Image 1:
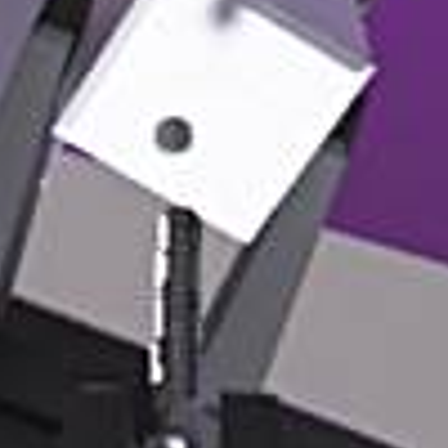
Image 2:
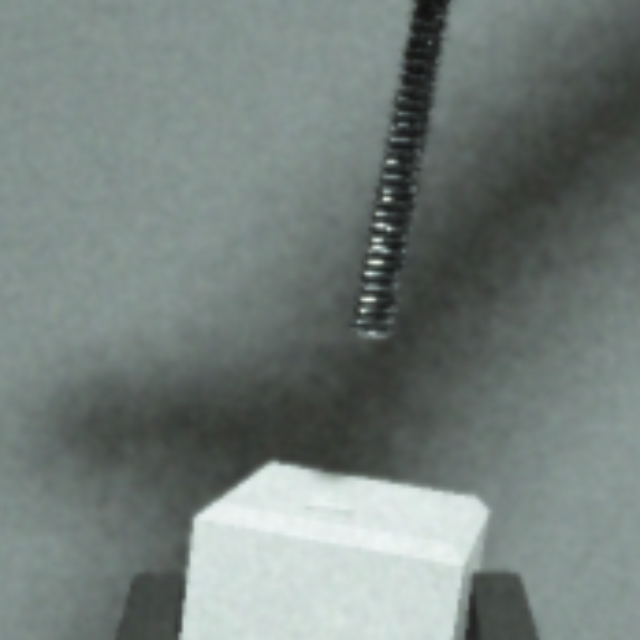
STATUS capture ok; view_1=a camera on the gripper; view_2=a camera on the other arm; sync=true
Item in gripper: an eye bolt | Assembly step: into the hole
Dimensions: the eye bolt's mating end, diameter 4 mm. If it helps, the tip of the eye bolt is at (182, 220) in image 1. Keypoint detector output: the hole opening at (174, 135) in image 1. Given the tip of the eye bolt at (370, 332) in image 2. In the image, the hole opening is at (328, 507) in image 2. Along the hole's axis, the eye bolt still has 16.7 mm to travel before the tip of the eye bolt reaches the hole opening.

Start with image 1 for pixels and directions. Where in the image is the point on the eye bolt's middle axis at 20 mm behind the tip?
(177, 349)
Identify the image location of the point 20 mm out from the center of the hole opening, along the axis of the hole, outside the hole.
(171, 217)
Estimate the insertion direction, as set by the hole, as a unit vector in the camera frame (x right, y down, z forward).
[0.03, -0.45, 0.89]
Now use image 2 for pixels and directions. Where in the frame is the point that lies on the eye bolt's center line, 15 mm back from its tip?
(402, 163)
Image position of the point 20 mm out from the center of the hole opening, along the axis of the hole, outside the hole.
(357, 291)
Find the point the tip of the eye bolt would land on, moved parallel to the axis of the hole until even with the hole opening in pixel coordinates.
(345, 513)
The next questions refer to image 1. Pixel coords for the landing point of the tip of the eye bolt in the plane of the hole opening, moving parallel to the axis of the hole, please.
(183, 152)
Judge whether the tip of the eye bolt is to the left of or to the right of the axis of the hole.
right
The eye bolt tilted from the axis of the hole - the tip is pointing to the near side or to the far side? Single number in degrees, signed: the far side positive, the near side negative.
-9
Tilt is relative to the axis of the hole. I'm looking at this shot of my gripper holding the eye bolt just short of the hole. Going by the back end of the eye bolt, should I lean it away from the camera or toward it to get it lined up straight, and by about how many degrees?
Toward the camera, 9°
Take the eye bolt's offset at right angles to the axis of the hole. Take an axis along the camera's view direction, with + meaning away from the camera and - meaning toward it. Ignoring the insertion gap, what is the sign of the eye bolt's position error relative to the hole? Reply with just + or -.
+
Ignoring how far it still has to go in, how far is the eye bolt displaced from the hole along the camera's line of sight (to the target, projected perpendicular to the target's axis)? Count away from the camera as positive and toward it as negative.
+2 mm
